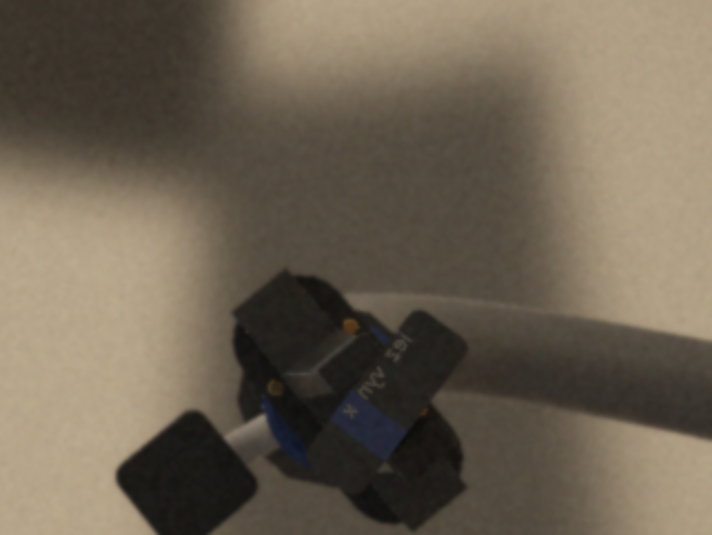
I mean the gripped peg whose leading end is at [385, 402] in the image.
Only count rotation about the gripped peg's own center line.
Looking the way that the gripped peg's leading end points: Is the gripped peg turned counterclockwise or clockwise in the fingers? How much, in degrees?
Clockwise, 14°
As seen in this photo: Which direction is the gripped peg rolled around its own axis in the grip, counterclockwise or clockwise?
Counterclockwise
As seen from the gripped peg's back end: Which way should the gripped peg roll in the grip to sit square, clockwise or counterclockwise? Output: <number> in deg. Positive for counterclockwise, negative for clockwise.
14
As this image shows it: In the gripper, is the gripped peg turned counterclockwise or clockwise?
Counterclockwise
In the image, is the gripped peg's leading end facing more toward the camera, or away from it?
Toward
